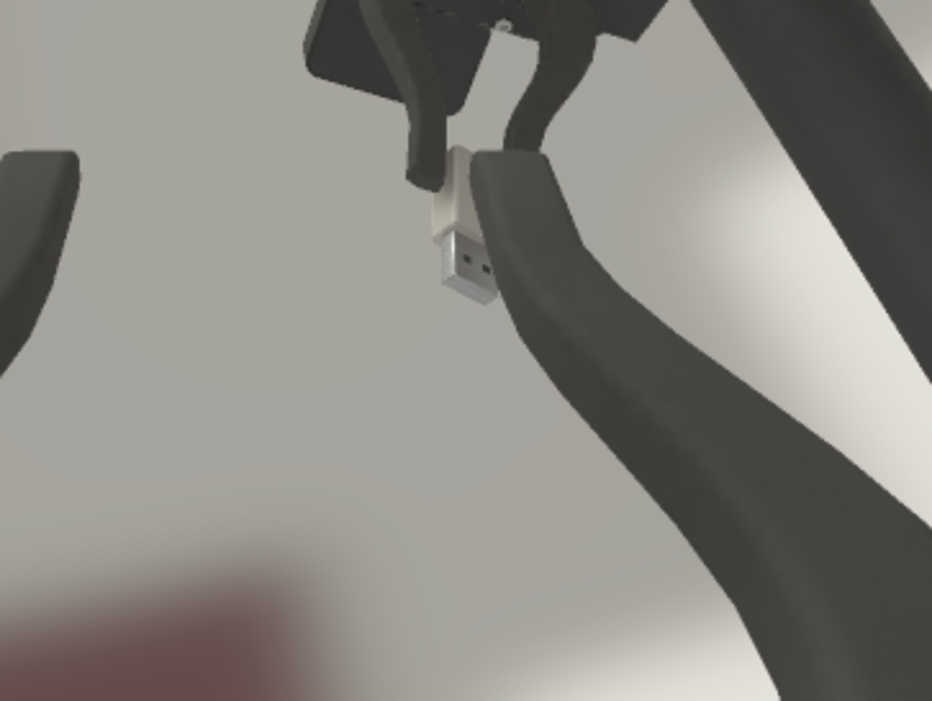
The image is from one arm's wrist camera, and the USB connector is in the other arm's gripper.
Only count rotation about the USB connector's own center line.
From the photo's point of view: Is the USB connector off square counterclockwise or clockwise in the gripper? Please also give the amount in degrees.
Clockwise, 17°

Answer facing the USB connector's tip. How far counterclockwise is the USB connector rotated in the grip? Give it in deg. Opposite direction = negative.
-17
